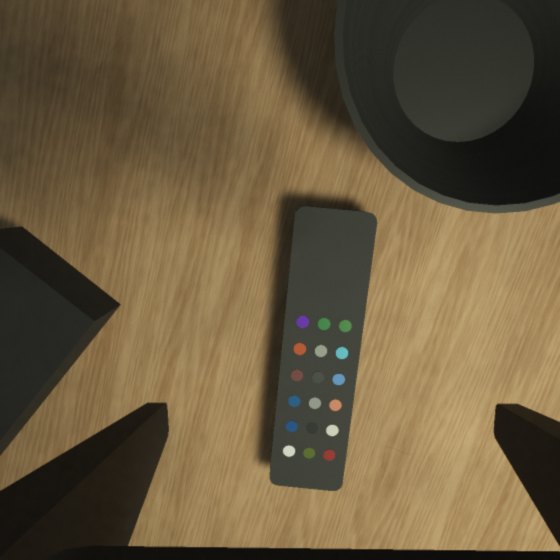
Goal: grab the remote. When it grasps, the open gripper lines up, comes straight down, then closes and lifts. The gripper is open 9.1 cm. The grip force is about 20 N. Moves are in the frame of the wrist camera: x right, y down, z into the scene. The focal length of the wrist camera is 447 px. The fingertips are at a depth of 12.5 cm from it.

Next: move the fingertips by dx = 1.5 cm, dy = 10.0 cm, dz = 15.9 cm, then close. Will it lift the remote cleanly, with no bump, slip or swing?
No.

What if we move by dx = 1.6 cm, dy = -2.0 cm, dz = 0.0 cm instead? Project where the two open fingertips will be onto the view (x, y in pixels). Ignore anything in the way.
(225, 348) and (553, 348)

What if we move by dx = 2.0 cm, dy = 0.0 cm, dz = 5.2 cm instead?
(249, 377) and (480, 377)
